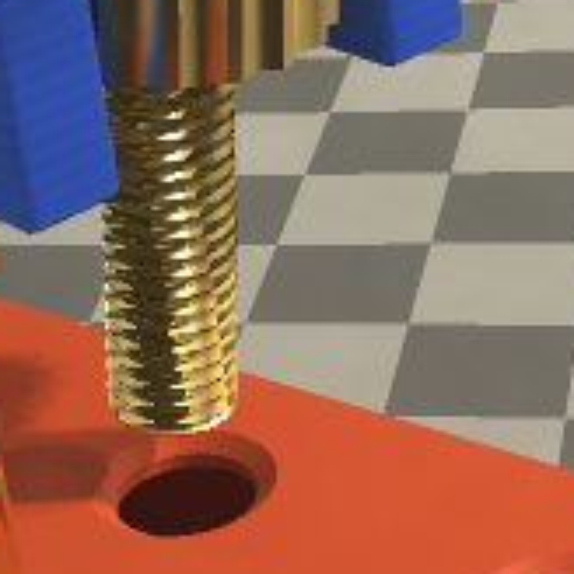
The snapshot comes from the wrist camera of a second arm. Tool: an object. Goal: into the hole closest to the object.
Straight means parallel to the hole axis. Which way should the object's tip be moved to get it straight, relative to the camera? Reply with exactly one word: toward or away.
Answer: toward
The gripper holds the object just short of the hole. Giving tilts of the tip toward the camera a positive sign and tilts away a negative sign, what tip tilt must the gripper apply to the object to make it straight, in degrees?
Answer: +4°
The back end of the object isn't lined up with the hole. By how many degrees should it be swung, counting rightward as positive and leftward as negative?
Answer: -6°
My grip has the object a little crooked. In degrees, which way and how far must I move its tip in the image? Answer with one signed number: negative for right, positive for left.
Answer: -6°
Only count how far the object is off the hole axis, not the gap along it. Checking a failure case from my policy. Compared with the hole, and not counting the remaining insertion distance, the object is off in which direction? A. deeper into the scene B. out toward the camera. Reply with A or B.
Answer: A
